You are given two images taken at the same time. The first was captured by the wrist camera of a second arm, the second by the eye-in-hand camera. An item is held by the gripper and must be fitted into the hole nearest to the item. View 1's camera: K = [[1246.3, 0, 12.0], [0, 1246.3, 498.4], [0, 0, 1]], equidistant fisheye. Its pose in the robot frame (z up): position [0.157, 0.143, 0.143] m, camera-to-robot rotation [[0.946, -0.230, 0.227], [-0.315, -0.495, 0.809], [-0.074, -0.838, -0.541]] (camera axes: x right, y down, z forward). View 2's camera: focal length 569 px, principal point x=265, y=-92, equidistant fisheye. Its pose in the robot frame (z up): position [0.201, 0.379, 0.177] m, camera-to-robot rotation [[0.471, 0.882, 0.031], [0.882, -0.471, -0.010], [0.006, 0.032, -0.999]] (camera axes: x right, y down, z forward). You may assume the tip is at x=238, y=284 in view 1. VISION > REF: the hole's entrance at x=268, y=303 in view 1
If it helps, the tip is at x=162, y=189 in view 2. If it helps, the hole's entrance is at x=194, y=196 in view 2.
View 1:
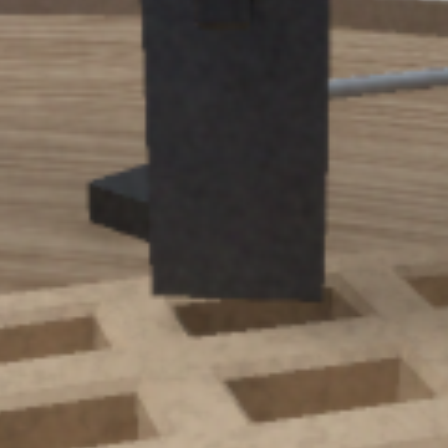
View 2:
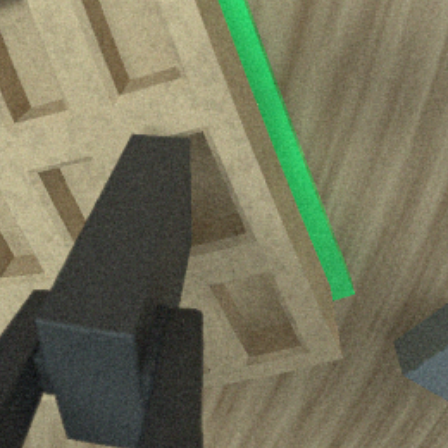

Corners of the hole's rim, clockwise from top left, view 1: x=171, y=295, x=332, y=277, x=367, y=311, x=197, y=332
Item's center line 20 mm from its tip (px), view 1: x=238, y=177
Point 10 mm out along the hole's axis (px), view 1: x=269, y=252
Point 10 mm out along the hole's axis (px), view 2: x=190, y=216
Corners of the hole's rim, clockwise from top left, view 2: x=140, y=151, x=202, y=134, x=247, y=237, x=188, y=251
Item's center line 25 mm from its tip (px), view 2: x=143, y=247
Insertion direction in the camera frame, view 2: [-0.01, -0.03, 1.00]
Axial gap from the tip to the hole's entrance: 6.6 mm
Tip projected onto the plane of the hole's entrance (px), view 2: x=167, y=176
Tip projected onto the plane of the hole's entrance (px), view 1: x=238, y=317

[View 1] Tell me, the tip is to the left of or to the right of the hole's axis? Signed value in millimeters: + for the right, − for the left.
-5.5

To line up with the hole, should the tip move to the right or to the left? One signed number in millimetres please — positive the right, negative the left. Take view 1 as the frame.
5.5

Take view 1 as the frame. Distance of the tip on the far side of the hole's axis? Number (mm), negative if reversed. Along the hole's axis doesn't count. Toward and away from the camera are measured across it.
-6.8

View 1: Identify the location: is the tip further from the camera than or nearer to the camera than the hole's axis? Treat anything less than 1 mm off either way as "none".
Nearer

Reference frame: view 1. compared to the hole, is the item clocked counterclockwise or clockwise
clockwise

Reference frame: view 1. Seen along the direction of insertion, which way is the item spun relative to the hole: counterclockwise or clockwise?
It's spun clockwise.

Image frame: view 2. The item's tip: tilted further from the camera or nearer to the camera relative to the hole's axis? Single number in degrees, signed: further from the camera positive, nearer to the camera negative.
0
